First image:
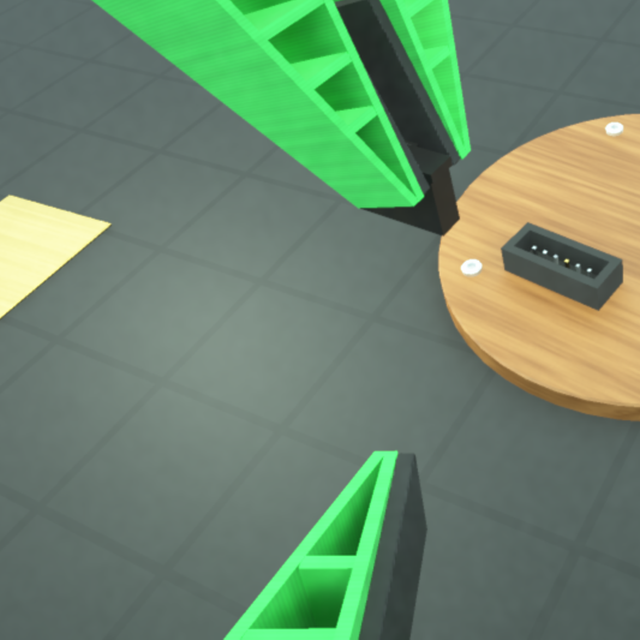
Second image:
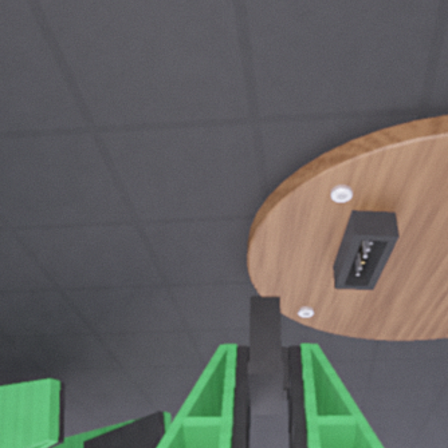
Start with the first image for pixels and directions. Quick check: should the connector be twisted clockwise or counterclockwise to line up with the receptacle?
clockwise
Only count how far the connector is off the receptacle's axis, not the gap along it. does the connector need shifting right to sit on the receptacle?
yes
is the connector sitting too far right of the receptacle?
no
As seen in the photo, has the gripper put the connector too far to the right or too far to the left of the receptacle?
It has put it too far to the left.
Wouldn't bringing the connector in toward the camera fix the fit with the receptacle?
No
